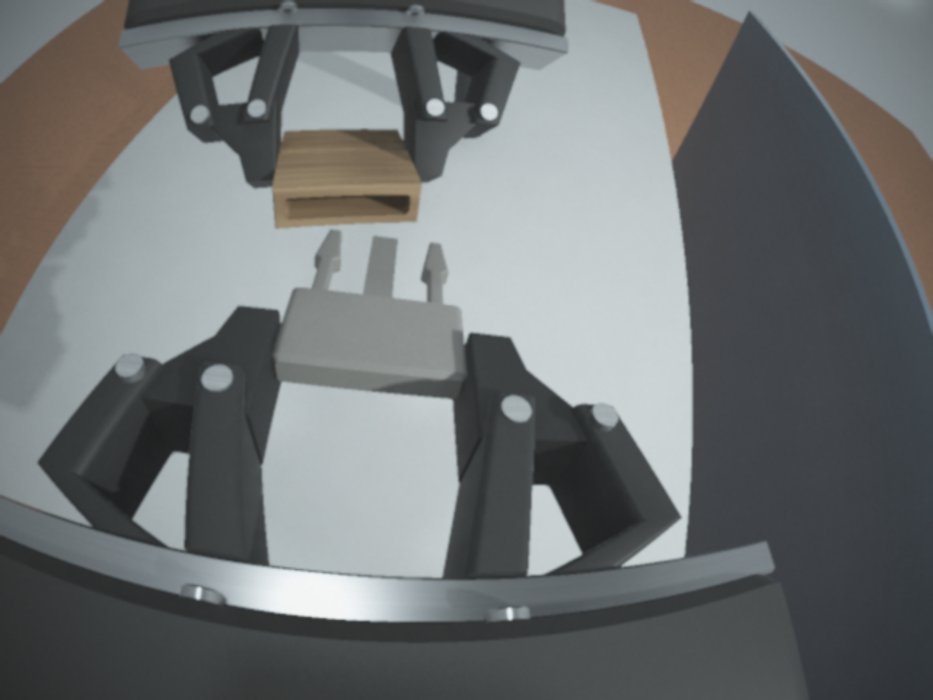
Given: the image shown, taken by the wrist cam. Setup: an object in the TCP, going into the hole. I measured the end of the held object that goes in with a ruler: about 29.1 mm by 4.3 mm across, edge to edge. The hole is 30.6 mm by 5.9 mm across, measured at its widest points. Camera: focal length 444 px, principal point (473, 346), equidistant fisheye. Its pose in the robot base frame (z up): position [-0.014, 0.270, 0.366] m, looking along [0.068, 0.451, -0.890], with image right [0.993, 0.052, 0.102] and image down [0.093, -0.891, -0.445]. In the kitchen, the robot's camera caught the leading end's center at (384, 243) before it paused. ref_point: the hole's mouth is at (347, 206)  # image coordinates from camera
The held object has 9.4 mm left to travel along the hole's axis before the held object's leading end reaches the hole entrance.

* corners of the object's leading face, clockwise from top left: (329, 228), (442, 243), (438, 258), (328, 244)
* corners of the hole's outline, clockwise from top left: (282, 198), (411, 194), (408, 215), (284, 220)
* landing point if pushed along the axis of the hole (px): (379, 222)
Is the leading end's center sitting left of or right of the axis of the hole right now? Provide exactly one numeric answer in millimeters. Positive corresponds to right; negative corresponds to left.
7.0
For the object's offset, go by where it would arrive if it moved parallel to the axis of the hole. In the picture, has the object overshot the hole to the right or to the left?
It has overshot to the right.
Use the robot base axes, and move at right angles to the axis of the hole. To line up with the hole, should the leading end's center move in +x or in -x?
-x
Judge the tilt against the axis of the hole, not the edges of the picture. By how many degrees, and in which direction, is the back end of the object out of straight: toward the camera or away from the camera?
2°, toward the camera
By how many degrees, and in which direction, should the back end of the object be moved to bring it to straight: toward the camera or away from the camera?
2°, away from the camera
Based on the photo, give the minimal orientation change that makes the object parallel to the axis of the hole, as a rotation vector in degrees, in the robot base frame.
[0, 4, 12]
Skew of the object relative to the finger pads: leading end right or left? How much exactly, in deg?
0°
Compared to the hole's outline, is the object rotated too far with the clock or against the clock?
with
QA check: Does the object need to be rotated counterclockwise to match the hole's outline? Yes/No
Yes
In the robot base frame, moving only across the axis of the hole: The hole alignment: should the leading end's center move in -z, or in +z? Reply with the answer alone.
+z
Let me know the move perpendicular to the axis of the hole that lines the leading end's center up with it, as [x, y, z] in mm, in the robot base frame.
[-7.4, -0.7, 6.0]
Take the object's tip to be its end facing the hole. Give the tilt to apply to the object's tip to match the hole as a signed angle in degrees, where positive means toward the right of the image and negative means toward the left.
-12°
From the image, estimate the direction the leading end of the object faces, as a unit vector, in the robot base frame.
[-0.10, 0.95, -0.28]
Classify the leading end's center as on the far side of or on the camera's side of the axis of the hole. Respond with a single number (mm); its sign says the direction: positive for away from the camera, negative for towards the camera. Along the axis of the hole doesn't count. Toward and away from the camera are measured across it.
6.5
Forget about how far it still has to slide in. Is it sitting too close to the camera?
No
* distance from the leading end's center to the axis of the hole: 9.5 mm
